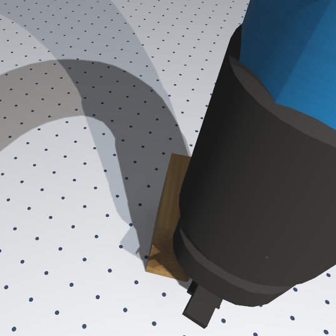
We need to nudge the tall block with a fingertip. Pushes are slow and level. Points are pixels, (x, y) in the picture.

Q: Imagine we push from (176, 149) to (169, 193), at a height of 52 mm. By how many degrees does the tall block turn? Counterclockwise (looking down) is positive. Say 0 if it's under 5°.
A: 24

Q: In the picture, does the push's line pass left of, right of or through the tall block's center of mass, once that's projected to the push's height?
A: Left of it

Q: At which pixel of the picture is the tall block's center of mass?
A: (179, 220)
